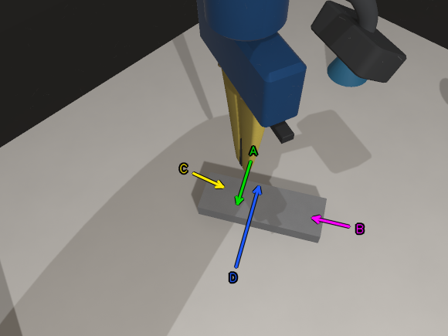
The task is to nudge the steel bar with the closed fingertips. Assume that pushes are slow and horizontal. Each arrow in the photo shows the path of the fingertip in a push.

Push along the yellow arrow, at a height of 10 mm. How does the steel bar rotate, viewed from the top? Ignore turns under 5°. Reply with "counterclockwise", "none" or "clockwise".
none

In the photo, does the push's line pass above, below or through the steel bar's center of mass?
Through it

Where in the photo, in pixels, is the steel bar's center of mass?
(262, 206)

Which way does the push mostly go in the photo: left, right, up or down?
right

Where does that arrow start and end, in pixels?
From (193, 173) to (222, 186)
